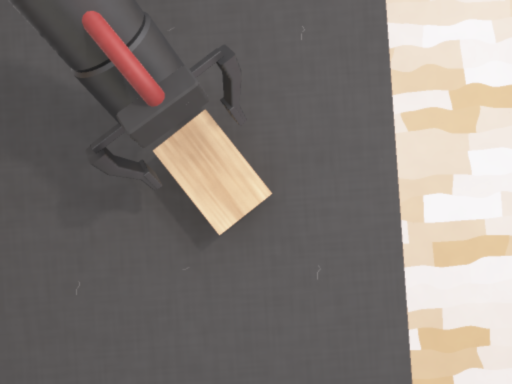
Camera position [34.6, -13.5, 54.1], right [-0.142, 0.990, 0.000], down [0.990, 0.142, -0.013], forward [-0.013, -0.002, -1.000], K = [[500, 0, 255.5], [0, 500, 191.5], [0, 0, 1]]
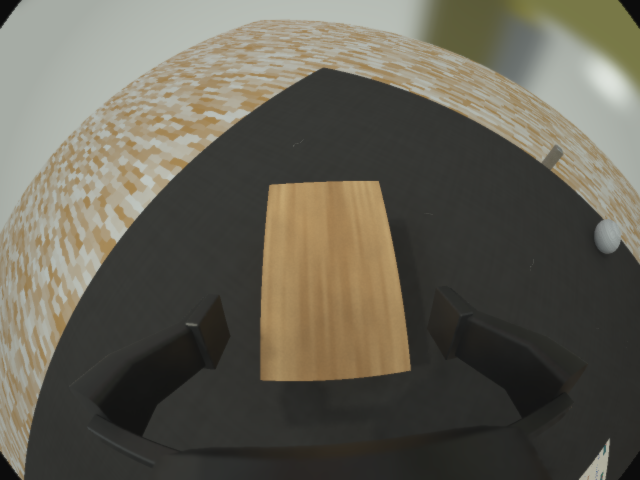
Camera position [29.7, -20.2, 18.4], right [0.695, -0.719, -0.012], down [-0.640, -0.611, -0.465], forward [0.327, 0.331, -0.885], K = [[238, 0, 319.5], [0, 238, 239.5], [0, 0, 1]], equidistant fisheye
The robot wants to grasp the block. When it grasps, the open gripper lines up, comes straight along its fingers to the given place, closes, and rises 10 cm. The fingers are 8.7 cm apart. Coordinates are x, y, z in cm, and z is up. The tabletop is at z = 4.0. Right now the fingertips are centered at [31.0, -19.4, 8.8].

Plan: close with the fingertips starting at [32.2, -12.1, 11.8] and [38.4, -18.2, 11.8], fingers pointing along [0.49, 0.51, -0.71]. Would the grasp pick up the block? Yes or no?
No
